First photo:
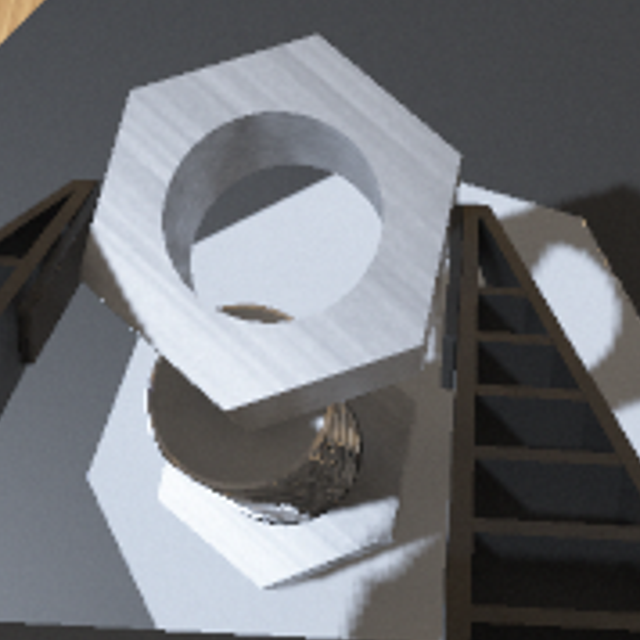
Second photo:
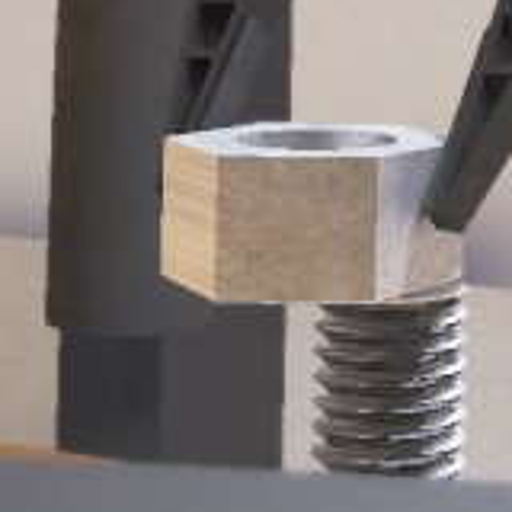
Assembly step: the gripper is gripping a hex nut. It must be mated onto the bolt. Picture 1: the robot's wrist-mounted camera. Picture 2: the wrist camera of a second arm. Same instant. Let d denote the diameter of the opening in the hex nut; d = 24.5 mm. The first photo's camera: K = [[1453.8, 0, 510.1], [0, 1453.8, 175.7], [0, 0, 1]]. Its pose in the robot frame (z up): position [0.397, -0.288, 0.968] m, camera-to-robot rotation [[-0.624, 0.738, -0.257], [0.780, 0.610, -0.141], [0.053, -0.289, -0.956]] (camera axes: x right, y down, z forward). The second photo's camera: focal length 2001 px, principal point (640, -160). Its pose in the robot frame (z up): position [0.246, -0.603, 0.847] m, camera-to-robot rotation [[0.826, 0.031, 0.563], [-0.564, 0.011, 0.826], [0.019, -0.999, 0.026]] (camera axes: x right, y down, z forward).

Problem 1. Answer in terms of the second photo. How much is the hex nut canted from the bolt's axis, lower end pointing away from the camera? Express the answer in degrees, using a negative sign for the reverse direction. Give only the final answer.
0.0
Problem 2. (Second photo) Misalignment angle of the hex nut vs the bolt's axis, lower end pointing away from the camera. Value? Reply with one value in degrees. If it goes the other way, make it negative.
0.0
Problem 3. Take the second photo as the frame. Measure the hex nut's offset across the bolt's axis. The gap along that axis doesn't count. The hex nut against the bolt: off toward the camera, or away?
toward the camera
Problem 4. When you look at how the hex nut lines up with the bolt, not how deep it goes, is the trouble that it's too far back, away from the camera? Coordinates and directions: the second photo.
No
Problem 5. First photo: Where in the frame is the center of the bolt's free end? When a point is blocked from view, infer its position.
(240, 394)
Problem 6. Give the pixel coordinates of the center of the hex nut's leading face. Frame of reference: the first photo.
(290, 257)
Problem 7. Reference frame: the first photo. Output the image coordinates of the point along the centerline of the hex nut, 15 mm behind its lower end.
(278, 227)
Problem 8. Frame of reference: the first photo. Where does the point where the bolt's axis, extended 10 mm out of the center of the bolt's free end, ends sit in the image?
(229, 381)
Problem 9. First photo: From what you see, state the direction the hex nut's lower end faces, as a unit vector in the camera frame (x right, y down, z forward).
[-0.05, 0.29, 0.96]
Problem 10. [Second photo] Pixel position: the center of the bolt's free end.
(392, 279)
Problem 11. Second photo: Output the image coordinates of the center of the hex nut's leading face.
(311, 277)
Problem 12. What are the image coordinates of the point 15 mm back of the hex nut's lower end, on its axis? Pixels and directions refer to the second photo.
(314, 175)
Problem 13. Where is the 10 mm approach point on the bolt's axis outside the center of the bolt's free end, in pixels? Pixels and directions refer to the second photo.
(393, 215)
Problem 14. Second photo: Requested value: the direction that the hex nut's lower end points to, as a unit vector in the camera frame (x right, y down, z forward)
[-0.02, 1.00, -0.03]
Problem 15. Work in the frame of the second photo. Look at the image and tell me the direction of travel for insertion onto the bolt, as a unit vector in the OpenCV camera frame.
[-0.02, 1.00, -0.03]
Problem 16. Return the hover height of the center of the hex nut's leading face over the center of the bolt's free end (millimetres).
2.9
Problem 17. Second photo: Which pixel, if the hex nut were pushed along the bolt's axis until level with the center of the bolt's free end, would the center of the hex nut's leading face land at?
(311, 297)
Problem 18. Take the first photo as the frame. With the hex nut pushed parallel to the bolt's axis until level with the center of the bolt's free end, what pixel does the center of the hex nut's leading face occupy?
(292, 263)
